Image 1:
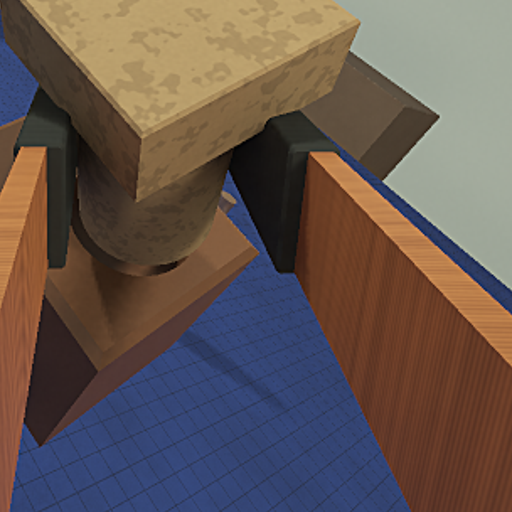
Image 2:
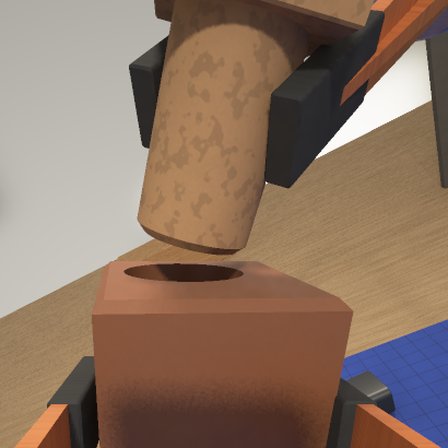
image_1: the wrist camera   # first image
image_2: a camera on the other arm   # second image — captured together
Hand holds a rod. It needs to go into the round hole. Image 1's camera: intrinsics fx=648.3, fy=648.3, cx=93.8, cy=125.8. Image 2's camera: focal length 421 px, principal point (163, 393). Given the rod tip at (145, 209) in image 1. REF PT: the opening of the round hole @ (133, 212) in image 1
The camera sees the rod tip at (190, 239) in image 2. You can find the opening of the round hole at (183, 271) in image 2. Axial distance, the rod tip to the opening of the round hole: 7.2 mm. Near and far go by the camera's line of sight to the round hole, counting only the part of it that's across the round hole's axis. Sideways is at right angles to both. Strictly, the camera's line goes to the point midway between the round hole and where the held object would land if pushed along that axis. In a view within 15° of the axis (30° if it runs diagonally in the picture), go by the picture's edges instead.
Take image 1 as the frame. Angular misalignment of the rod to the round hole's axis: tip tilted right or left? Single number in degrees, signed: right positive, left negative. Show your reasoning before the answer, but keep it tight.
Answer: Tip at (145, 209)
50 mm back along its center line: (167, 26)
If it were straight, that would be at (250, 33)
The difference has a component of 74.1 px left
At about 6.94 px/mm, that's 74.1 / 6.94 = 10.7 mm
Its tail end leans asin(10.7 / 50) = 12° that way, so its tip points right
=> 12

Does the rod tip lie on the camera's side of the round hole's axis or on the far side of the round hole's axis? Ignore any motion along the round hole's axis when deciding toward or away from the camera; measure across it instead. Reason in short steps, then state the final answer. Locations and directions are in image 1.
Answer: Image 1: tip at (145, 209), round hole at (133, 212)
Image 2: tip at (190, 239), round hole at (183, 271)
Let g be the gap along the axis, d the offset away from image 1's camera, and s the offset to the right in image 1
s ≈ 1.8 mm
In image 1 it looks 1.9 mm out along the axis: 0.58 g + 0.81 d - 0.01 s = 1.9
In image 2 it looks 7.6 mm out along the axis: 0.99 g - 0.08 d + 0.12 s = 7.6
Solving: g = 7.2 mm, d = -2.8 mm
=> Camera's side

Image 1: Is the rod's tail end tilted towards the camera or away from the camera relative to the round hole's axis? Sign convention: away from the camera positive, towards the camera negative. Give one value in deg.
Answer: -7
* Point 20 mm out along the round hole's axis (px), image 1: (163, 160)
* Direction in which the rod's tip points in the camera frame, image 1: [0.00, 0.62, 0.78]
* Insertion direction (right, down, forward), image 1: [-0.24, 0.61, 0.76]
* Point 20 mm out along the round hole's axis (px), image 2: (185, 180)
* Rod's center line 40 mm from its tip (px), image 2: (240, 32)
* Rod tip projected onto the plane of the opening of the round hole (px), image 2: (189, 269)
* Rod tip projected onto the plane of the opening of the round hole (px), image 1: (135, 226)
